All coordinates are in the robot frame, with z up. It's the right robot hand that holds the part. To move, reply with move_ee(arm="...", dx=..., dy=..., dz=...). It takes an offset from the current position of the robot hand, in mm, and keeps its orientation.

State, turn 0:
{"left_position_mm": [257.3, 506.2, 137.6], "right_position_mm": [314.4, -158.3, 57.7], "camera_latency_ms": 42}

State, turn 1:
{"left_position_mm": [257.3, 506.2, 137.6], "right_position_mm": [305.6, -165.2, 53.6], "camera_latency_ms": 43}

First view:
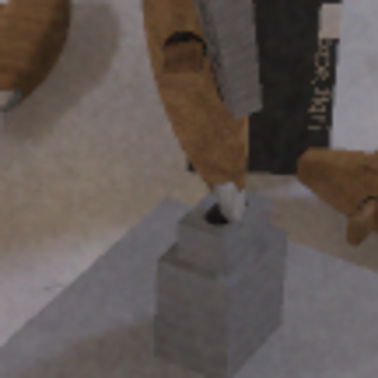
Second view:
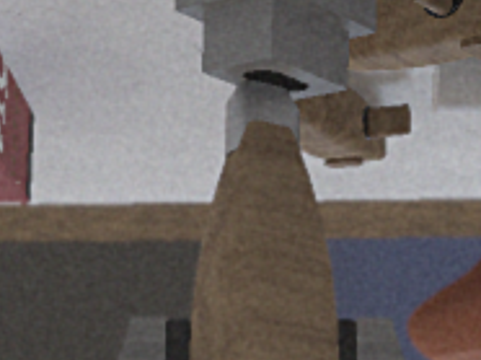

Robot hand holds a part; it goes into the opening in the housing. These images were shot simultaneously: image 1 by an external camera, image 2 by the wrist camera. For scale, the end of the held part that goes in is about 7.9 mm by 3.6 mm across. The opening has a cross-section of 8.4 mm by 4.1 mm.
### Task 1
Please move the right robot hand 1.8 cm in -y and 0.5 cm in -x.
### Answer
move_ee(arm="right", dx=-5.0, dy=-18.0, dz=0.0)
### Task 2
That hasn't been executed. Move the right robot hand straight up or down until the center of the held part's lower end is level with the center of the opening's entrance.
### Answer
move_ee(arm="right", dx=0.0, dy=0.0, dz=-0.6)
